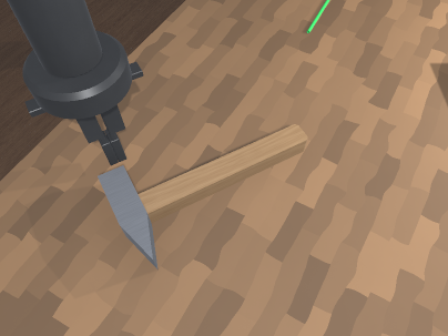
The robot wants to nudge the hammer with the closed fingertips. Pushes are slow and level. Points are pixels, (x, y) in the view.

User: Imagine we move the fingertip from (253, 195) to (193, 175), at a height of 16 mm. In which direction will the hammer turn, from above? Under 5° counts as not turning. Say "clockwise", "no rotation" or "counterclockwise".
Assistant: counterclockwise
